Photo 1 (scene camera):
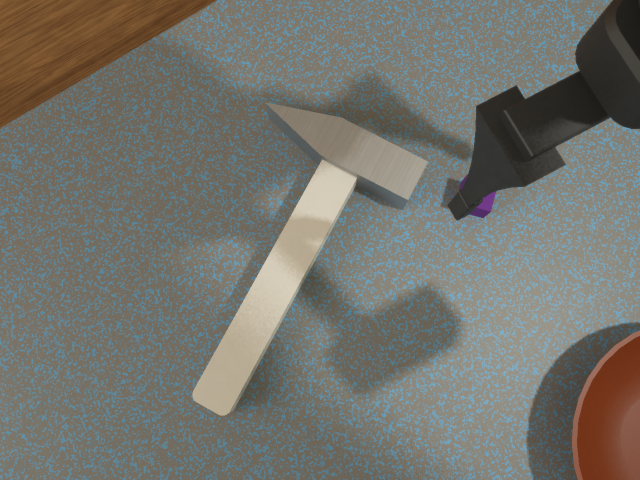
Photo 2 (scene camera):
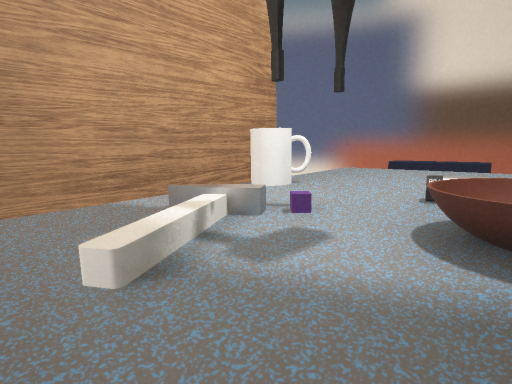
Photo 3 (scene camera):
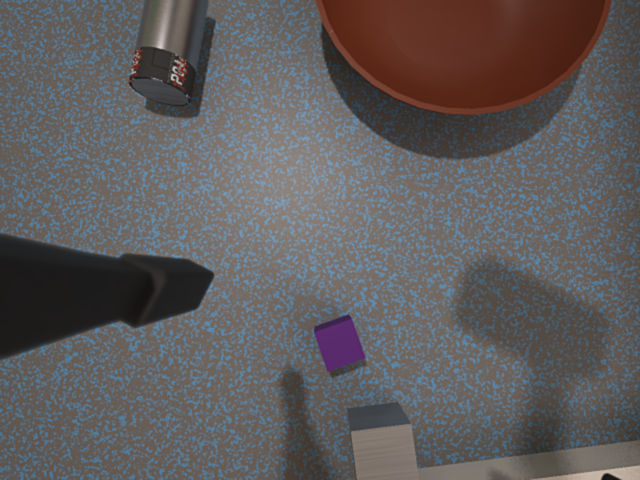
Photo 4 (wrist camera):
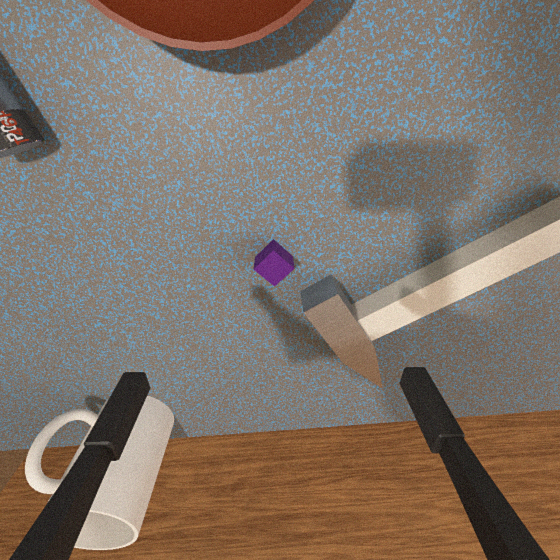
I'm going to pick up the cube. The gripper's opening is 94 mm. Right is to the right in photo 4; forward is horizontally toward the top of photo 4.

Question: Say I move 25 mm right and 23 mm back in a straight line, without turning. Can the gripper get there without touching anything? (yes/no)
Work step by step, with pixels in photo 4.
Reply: Path of the gripper's tip: (275, 377) to (336, 414)
Height above the table: 133 mm to 133 mm
Nothing is in the way.
Answer: yes
